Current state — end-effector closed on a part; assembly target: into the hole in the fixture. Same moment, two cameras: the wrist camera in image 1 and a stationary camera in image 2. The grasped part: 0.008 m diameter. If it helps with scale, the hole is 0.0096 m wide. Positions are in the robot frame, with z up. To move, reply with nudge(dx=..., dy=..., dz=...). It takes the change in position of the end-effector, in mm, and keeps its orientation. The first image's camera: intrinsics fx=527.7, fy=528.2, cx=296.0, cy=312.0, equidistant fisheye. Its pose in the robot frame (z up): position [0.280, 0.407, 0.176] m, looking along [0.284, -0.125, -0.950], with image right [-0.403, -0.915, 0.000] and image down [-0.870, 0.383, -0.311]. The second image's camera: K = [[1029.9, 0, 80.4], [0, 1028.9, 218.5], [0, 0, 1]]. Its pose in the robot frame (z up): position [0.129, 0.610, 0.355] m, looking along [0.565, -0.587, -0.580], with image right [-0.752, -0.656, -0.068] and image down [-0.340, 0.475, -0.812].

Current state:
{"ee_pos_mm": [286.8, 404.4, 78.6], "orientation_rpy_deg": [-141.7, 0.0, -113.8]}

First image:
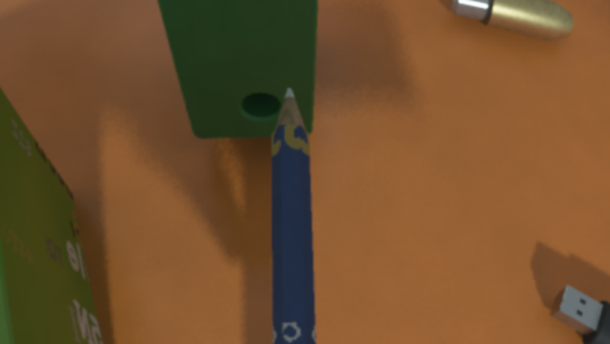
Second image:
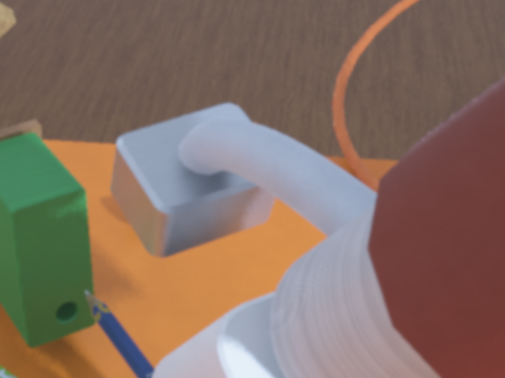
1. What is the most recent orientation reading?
[-141.7, 0.0, -113.8]
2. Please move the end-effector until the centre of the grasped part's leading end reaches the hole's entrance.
nudge(dx=6.7, dy=4.9, dz=-11.5)
